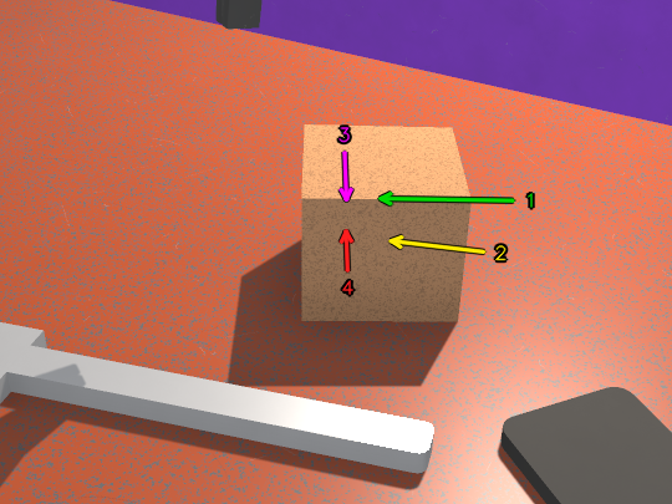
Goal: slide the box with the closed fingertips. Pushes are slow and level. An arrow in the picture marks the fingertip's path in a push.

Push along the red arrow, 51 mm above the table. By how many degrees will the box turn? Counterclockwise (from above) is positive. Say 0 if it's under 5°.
-12
